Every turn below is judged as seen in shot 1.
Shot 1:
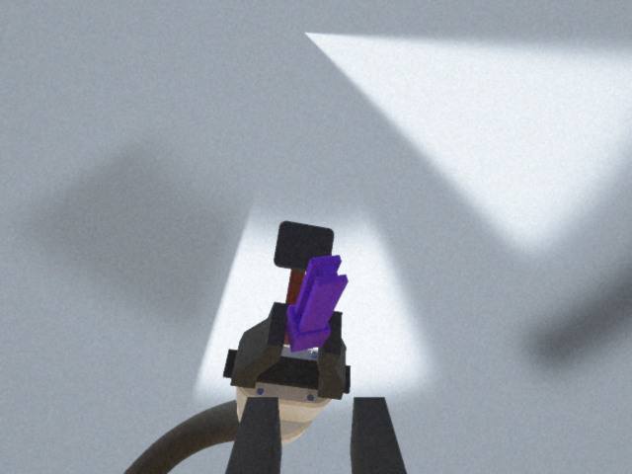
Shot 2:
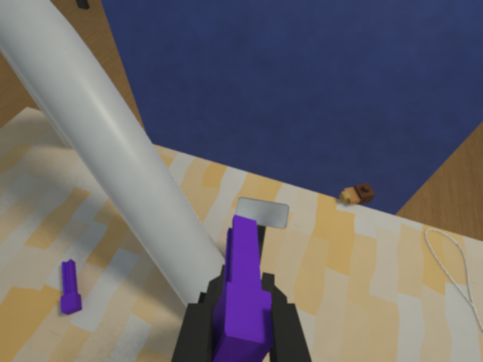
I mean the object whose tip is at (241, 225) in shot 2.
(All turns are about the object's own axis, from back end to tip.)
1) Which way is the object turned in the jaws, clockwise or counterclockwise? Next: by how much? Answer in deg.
Counterclockwise, 19°
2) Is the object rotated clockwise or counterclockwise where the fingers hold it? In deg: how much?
Counterclockwise, 19°
